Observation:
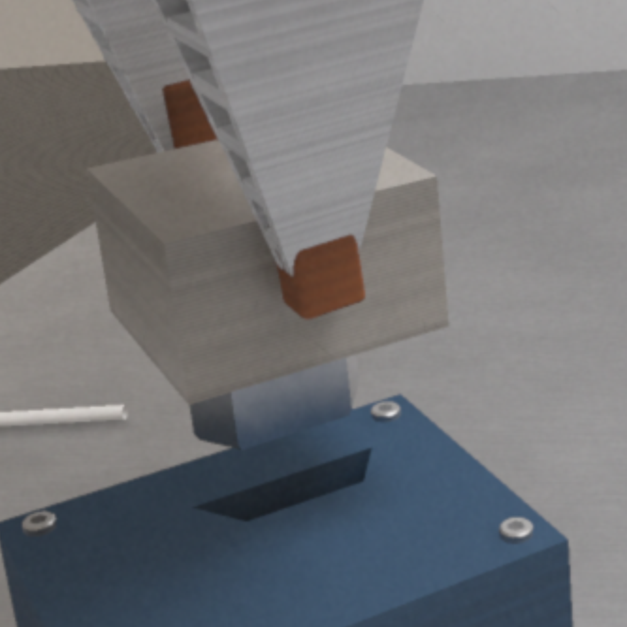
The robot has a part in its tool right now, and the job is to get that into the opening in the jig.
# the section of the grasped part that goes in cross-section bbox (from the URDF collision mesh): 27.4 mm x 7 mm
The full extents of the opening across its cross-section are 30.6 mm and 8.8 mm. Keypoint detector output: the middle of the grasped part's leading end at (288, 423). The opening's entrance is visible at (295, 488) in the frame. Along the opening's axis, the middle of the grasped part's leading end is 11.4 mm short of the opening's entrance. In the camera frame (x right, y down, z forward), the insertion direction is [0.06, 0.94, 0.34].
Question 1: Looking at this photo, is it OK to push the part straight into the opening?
Yes. It's lined up and straight, so push it straight in.
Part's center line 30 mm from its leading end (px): (265, 242)
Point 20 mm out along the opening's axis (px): (281, 373)
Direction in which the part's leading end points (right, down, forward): [0.06, 0.94, 0.34]
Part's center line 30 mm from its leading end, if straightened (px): (265, 242)
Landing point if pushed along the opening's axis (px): (296, 488)
